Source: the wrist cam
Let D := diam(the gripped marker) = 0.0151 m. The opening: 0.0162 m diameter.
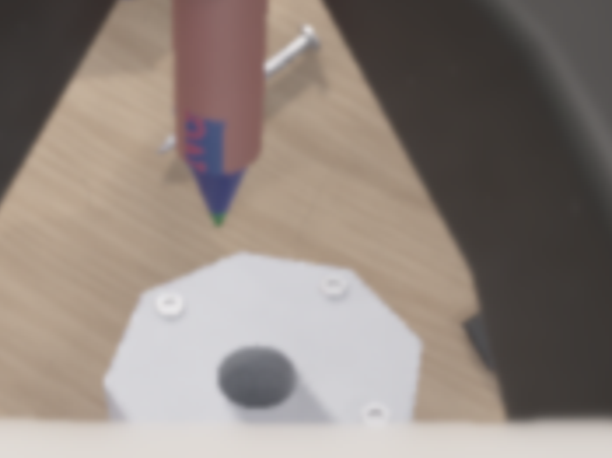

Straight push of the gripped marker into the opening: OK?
No. Shift the gripped marker 8.5 mm right and 14.8 mm towards the camera. Then guide it straight in.
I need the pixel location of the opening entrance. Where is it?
[257, 376]
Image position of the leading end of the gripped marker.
[218, 224]
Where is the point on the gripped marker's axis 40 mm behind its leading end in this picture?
[219, 58]
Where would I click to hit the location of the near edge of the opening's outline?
[256, 409]
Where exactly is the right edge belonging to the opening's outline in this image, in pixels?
[298, 377]
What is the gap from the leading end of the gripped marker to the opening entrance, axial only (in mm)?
30.7 mm
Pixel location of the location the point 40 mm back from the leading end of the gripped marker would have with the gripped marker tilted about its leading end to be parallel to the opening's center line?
[219, 58]
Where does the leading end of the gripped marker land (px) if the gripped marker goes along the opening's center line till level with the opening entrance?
[217, 319]
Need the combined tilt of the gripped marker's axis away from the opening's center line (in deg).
0.0°
